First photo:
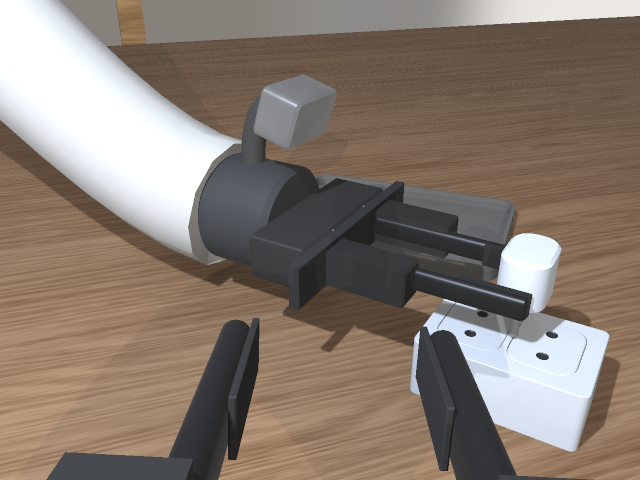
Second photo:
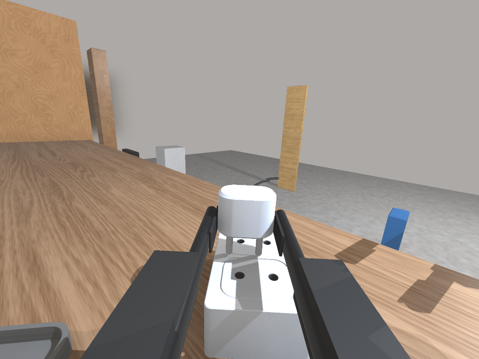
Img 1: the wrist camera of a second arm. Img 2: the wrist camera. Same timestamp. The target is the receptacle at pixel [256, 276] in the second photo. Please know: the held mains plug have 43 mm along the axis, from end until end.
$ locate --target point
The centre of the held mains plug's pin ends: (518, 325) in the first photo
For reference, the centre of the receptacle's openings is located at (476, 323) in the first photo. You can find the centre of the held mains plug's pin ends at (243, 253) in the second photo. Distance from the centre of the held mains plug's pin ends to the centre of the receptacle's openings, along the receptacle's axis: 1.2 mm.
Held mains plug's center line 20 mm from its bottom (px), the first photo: (524, 290)
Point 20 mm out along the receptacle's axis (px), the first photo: (481, 289)
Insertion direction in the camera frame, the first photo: [0.00, 0.88, 0.47]
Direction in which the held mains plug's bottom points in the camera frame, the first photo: [0.00, 0.88, 0.47]
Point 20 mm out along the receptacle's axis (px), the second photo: (259, 245)
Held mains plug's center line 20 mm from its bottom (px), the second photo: (245, 225)
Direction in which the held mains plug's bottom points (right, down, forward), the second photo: [-0.05, 0.96, 0.28]
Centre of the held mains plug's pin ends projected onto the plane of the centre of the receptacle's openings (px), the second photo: (243, 255)
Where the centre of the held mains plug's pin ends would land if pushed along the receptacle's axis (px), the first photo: (518, 327)
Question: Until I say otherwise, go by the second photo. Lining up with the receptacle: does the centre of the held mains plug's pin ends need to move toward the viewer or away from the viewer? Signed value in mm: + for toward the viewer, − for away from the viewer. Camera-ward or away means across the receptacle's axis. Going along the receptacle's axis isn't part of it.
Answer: 18.0
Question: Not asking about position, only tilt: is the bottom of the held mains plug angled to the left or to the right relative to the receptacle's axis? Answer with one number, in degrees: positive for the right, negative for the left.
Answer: 0.0
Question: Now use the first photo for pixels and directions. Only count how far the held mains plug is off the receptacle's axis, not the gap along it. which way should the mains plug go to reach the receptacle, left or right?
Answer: left
